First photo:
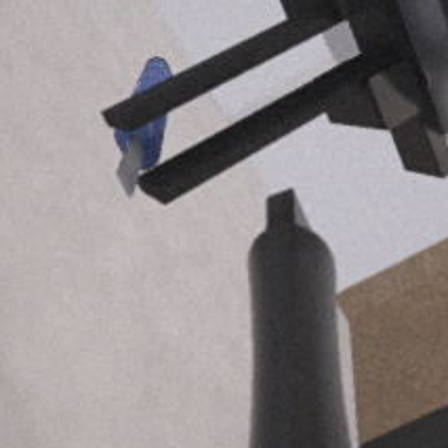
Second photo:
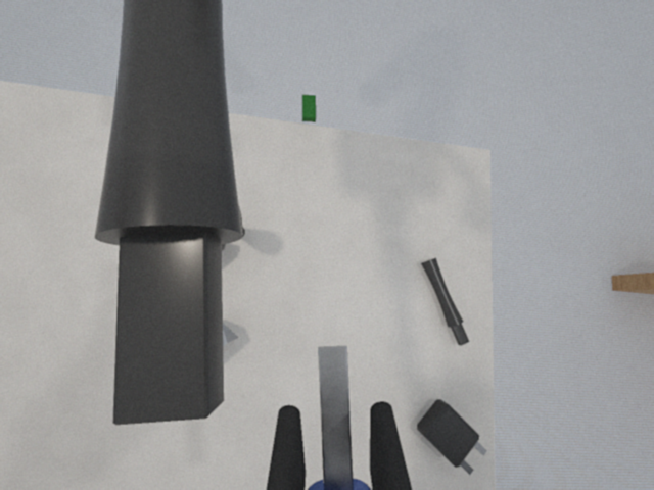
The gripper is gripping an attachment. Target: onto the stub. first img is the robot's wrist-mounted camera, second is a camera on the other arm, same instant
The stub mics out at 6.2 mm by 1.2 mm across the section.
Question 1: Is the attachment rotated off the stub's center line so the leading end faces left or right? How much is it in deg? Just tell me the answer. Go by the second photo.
Right, 0.2°
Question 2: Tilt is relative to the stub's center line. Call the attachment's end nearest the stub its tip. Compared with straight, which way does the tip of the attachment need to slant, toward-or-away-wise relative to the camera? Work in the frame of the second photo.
Away from the camera
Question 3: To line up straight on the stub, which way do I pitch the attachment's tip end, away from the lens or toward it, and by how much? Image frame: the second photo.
Away from the lens, 8.0°
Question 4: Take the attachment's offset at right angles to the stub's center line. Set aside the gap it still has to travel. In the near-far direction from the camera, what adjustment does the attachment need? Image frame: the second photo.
Move it farther from the camera.
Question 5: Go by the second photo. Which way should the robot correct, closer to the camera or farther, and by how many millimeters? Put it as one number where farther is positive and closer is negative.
+24 mm
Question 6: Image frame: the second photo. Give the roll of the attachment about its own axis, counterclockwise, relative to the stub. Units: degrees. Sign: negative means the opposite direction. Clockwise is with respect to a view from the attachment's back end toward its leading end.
0.2
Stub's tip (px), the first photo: (124, 184)
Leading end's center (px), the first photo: (289, 213)
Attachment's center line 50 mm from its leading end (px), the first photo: (296, 375)
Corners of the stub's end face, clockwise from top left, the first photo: (115, 172), (120, 169), (134, 195), (128, 198)
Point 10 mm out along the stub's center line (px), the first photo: (119, 201)
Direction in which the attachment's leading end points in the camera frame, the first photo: [-0.01, -0.33, 0.94]
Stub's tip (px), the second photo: (332, 346)
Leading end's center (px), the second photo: (172, 413)
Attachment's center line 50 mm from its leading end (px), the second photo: (175, 50)
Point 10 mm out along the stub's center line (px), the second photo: (330, 298)
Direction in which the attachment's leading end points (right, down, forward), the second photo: [0.07, 0.98, -0.16]
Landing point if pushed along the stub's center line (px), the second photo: (172, 418)
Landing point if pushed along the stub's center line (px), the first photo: (288, 212)
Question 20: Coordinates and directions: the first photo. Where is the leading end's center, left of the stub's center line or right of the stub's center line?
Right
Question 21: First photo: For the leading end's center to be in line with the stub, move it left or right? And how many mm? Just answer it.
Left, 33 mm
